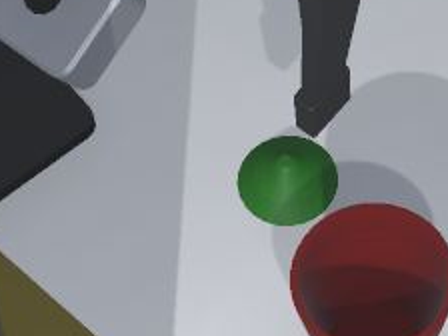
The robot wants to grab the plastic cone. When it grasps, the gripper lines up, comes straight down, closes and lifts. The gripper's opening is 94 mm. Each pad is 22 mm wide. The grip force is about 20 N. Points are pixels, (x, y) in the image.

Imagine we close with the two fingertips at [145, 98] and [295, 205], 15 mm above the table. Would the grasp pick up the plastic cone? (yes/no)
no
